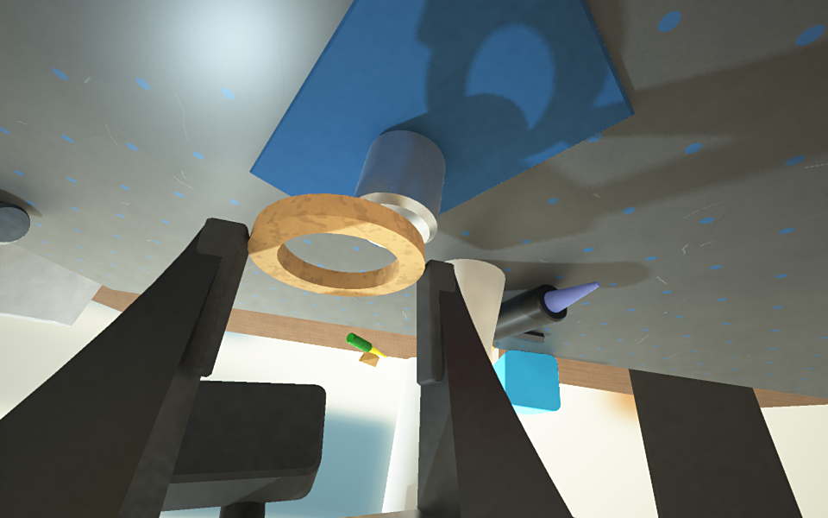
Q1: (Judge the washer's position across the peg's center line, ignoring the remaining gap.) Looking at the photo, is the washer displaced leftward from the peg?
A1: Yes

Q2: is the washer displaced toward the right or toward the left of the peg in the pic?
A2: toward the left

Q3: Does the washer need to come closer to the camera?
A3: No.

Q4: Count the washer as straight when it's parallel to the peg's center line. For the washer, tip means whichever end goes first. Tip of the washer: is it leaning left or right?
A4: Left.

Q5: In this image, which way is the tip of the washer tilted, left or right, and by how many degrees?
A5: Left, 8 degrees
